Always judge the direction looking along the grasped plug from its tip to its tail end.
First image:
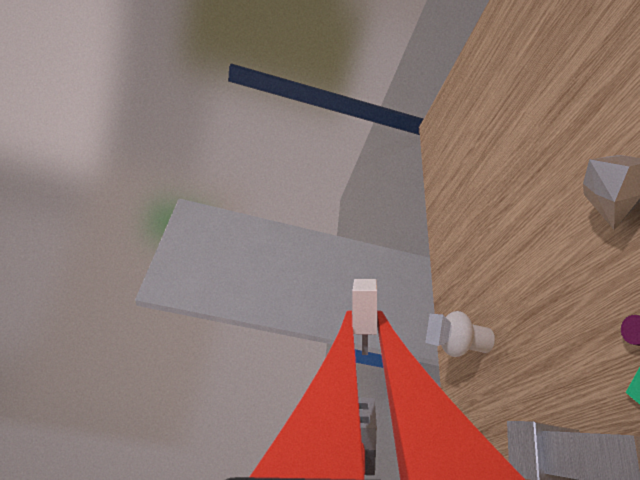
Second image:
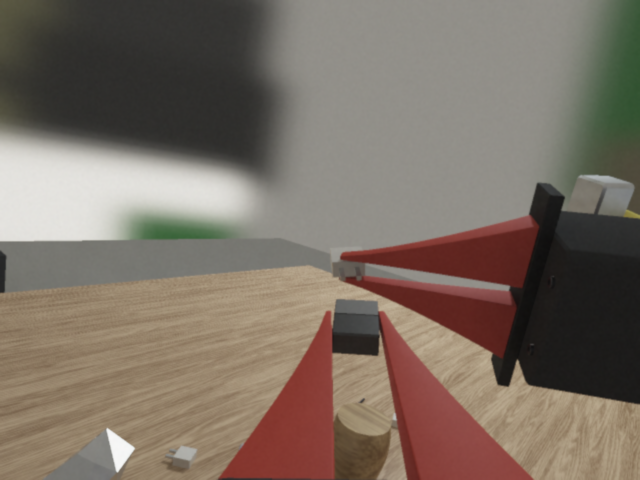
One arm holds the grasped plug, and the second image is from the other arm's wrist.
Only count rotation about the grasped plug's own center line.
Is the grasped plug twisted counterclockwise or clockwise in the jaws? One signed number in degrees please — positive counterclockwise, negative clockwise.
4.8
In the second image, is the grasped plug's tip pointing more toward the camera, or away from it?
toward
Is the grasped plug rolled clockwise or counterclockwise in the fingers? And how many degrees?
counterclockwise, 4.8°
